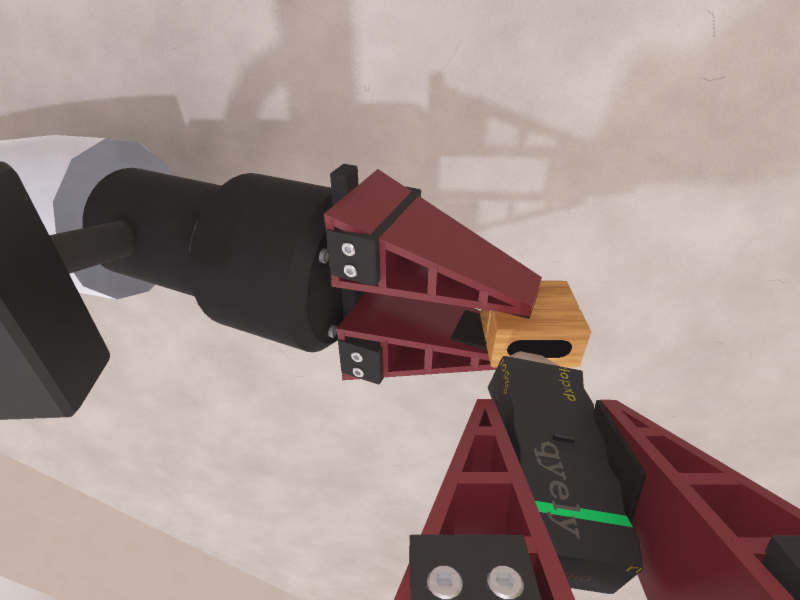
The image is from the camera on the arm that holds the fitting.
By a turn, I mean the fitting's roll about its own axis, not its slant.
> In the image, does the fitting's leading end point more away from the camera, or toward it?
away
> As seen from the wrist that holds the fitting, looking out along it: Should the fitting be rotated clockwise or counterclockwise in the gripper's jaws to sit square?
counterclockwise
